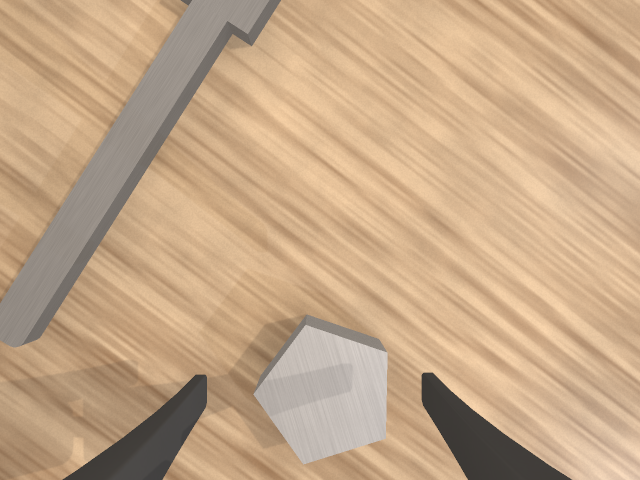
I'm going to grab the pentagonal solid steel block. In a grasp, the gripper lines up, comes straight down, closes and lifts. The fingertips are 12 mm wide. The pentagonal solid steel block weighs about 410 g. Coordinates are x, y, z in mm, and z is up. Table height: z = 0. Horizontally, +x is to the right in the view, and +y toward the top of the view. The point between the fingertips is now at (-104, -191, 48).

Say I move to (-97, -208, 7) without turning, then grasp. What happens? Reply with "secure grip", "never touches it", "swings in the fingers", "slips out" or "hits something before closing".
secure grip

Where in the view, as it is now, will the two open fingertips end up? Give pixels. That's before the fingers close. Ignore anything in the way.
(247, 389) and (410, 387)

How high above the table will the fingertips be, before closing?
7 mm
